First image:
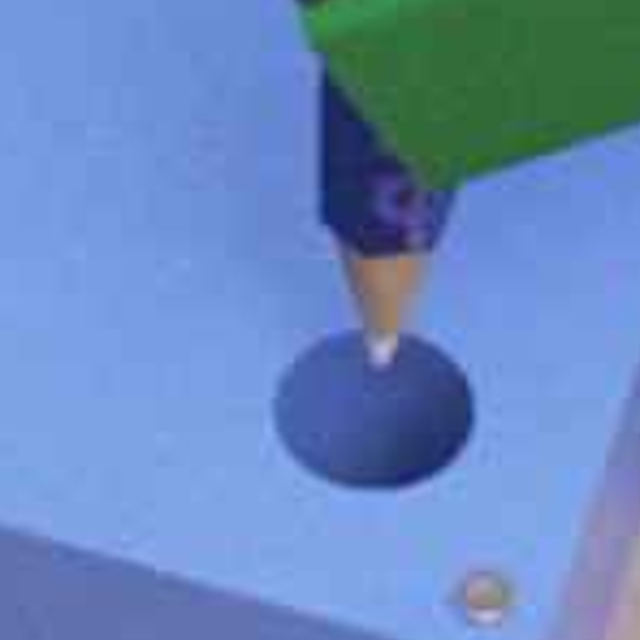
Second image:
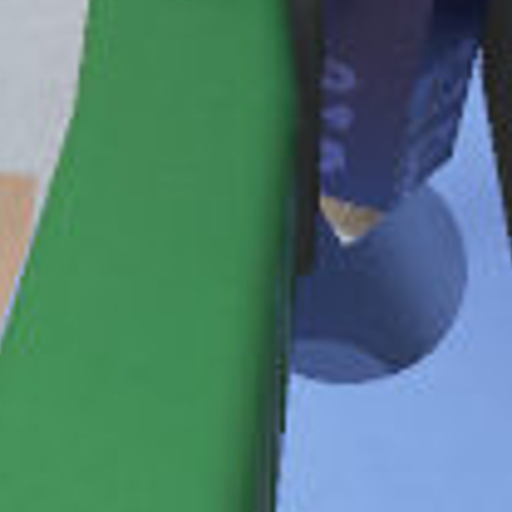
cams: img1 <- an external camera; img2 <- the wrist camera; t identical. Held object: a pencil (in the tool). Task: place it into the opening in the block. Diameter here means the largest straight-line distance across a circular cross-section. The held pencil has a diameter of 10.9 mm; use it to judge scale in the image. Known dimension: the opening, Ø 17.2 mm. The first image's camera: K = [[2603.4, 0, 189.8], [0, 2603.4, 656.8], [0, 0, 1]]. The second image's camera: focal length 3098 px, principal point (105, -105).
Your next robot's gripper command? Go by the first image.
It's lined up and straight, so push it straight in.
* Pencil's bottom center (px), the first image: (380, 361)
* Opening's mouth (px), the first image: (374, 408)
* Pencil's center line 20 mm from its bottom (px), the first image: (387, 196)
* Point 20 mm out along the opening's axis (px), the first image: (381, 253)
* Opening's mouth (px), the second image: (342, 264)
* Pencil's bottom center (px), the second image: (347, 236)
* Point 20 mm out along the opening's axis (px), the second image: (359, 159)
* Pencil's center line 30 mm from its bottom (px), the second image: (378, 61)
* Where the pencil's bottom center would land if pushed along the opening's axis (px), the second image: (342, 268)
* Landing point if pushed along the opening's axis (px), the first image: (378, 409)
